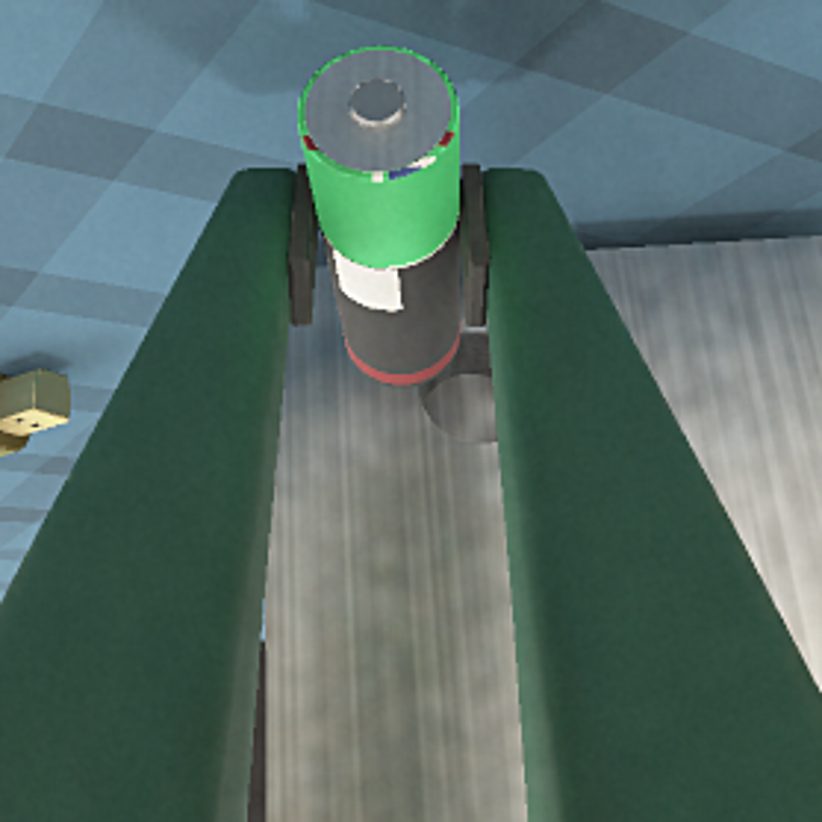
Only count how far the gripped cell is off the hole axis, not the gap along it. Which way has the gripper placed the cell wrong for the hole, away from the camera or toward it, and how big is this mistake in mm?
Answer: Away from the camera, 2.7 mm.
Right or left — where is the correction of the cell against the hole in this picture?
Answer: Right
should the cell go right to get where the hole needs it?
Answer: yes
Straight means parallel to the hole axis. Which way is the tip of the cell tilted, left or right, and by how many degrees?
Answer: Right, 2 degrees
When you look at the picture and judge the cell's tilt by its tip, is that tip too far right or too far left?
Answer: The tip is too far right.
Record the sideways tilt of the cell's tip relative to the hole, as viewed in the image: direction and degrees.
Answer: Right, 2°
